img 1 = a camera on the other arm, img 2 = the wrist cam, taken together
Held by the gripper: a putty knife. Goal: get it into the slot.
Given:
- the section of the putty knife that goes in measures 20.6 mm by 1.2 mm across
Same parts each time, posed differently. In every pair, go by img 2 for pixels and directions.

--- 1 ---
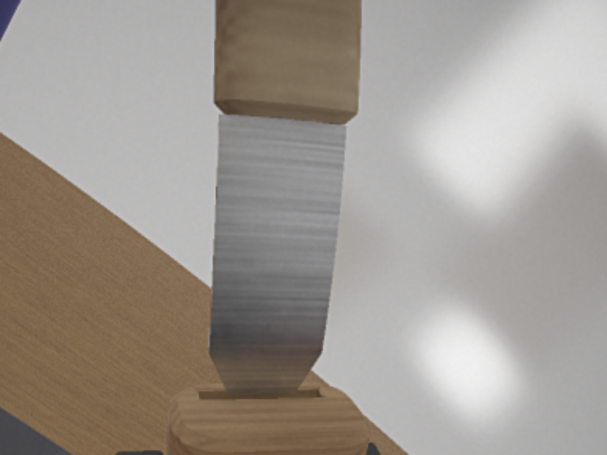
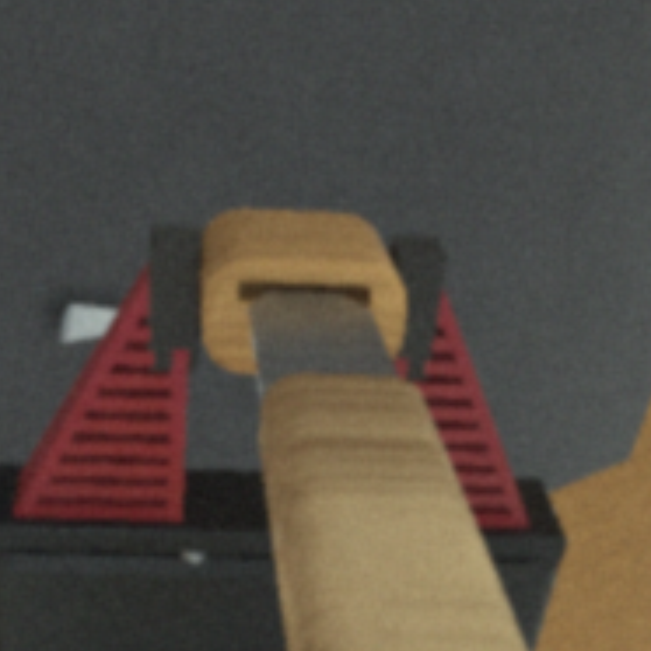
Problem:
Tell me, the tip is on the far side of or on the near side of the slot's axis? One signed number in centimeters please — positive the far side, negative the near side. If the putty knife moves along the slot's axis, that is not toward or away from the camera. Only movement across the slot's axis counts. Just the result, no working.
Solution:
0.00
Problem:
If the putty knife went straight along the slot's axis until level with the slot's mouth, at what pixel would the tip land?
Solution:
(304,294)

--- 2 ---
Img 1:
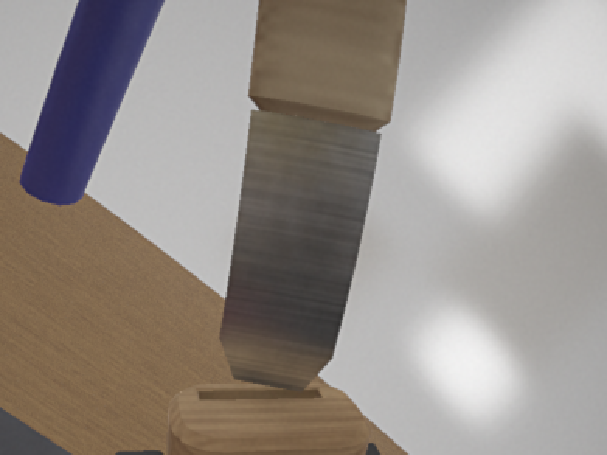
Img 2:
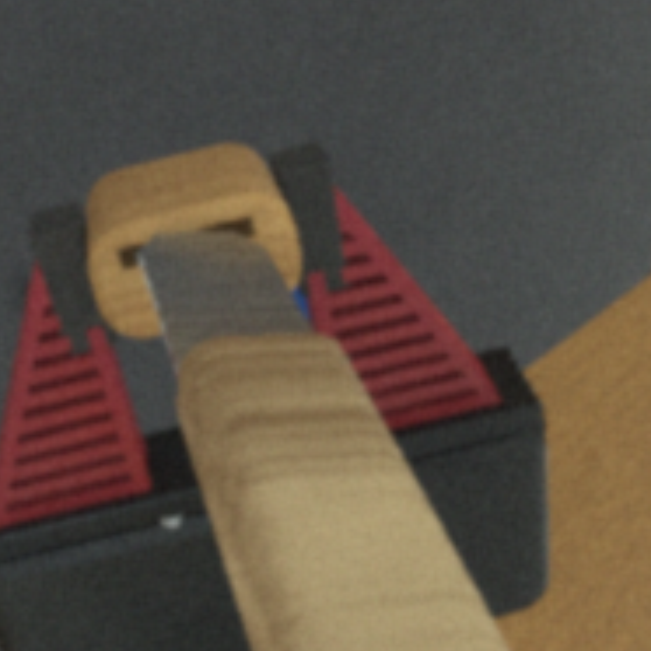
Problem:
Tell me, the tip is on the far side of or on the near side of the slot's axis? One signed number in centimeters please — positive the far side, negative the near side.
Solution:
-0.18
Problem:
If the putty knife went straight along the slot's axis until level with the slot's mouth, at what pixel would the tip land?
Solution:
(193,231)

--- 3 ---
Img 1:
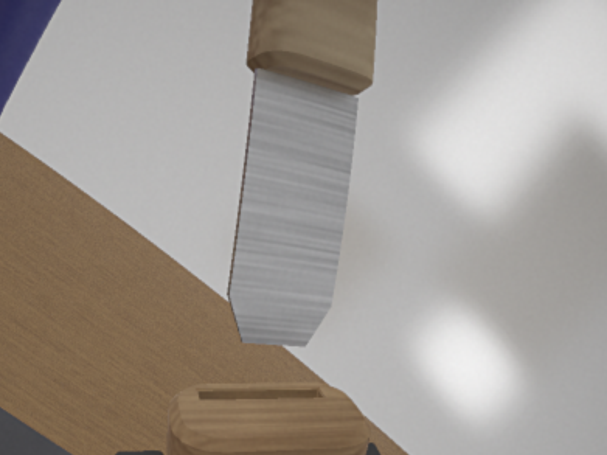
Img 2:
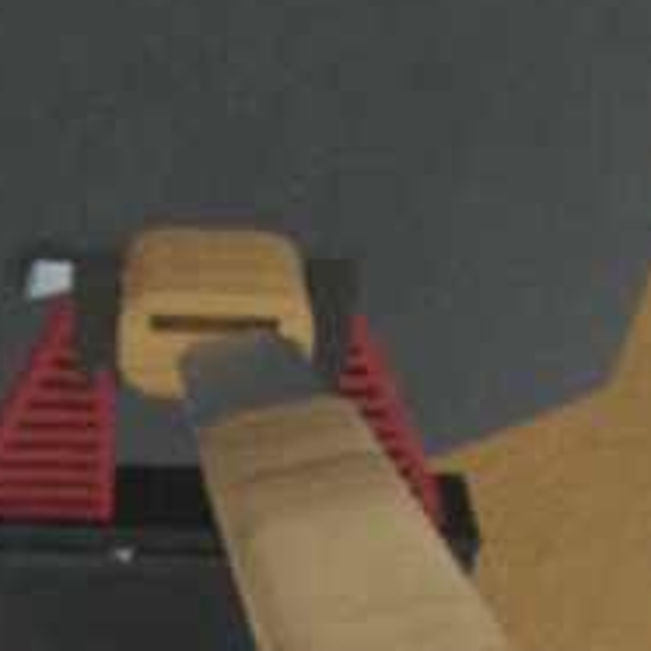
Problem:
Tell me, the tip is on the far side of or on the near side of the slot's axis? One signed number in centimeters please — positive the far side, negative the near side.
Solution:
-0.22
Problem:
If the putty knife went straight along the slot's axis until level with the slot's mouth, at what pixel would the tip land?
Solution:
(226,314)
